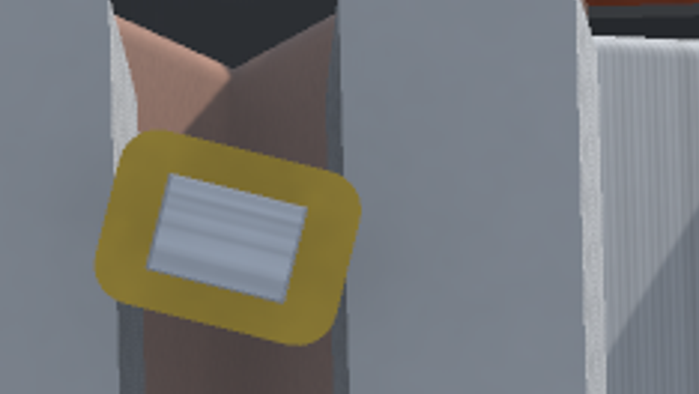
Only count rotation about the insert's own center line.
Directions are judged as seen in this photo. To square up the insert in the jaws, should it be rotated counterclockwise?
Yes
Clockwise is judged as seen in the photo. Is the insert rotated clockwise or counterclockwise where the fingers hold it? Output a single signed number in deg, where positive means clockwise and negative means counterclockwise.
16
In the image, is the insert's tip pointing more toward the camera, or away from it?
Toward
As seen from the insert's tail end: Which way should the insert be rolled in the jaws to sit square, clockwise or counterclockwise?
Clockwise
